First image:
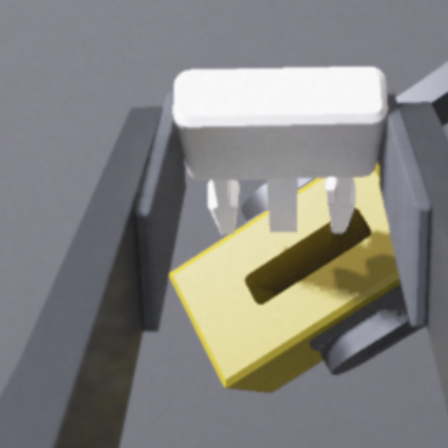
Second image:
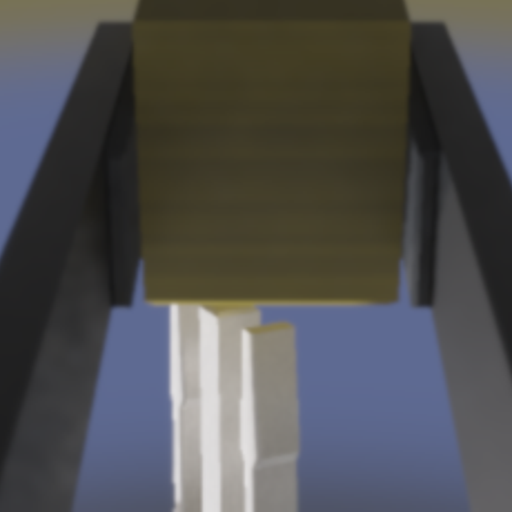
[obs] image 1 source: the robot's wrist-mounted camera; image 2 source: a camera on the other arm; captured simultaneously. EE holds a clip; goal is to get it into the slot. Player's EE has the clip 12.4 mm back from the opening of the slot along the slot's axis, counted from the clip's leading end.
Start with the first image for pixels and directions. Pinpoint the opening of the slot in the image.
(307, 256)
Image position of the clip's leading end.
(283, 219)
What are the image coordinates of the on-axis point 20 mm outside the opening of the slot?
(276, 238)
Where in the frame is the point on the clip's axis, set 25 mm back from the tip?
(282, 167)
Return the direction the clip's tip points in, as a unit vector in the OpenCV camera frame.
[0.00, 0.47, 0.89]
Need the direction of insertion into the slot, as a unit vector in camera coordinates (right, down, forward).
[0.28, 0.32, 0.91]
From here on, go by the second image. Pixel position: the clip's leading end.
(229, 304)
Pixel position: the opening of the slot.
(270, 204)
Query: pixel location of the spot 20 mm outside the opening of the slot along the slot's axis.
(270, 351)
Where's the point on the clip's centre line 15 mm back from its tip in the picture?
(231, 432)
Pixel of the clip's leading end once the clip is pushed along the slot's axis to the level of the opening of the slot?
(228, 211)
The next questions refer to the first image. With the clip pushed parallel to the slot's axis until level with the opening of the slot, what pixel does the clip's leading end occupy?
(301, 231)
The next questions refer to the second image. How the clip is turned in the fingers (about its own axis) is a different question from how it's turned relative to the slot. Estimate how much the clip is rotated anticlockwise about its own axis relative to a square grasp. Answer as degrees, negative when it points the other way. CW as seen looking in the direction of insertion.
0
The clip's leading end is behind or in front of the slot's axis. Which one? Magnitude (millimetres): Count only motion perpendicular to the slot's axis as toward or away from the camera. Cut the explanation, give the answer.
1.3 mm in front
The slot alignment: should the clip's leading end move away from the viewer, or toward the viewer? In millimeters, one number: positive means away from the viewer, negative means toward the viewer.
1.3
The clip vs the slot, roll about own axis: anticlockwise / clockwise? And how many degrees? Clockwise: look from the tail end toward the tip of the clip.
27 degrees clockwise
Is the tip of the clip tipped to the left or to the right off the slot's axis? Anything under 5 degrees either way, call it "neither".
neither
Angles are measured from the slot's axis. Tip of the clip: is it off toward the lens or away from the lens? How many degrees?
Away from the lens, 18°
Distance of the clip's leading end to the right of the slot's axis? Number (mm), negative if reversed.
-4.8
